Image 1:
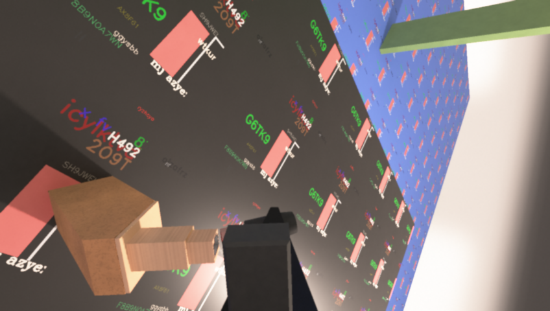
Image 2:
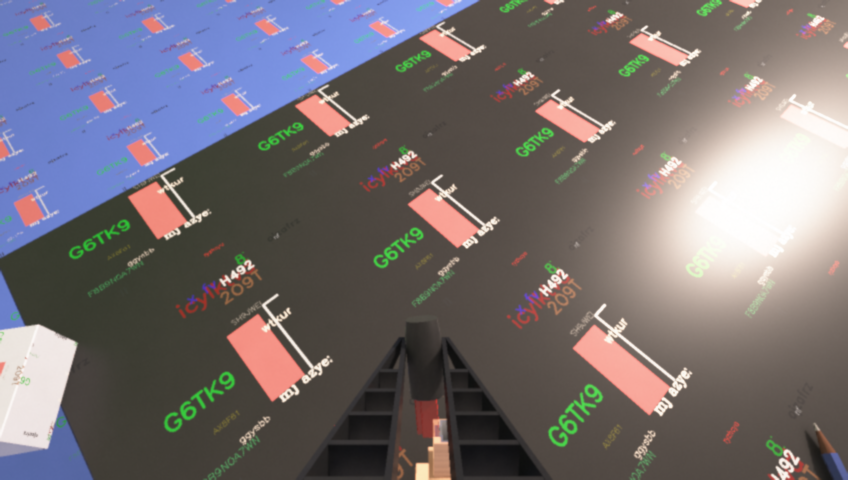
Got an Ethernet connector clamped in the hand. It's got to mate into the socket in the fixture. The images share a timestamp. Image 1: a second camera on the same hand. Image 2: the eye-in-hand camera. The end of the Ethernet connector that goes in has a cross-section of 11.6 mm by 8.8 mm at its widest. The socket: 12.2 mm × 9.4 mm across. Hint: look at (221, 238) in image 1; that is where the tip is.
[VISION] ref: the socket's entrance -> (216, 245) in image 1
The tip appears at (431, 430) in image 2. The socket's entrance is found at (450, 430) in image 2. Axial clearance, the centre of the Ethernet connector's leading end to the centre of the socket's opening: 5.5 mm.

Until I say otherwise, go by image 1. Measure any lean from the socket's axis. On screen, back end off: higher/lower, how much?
Higher, 11°
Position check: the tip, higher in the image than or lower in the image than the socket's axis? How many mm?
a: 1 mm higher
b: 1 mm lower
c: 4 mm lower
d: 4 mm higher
d
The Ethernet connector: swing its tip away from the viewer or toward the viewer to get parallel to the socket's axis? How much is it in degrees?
8° away
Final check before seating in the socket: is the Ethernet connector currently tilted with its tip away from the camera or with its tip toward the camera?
It is tilted with its tip 8° toward the camera.
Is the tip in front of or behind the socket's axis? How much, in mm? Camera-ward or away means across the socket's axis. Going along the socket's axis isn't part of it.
11 mm in front
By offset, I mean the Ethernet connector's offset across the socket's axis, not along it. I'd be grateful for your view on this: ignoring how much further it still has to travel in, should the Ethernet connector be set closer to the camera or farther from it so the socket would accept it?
farther
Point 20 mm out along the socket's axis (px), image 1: (247, 243)
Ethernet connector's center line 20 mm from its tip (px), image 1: (254, 231)
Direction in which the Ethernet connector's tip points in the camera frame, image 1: [-0.97, 0.18, -0.19]
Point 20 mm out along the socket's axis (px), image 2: (451, 388)
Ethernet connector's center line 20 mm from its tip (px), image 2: (426, 381)
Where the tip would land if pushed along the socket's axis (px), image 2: (431, 442)
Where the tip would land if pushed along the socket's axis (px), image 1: (212, 239)
